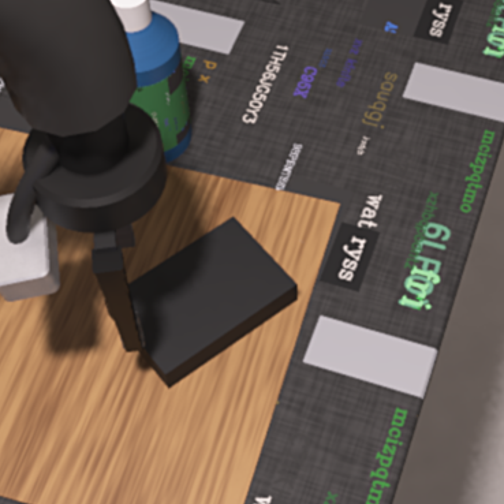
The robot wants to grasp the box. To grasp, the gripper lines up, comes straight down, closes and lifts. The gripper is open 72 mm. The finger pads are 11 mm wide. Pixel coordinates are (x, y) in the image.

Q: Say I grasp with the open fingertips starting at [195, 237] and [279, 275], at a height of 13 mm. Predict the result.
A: A finger hits the box on the way in.
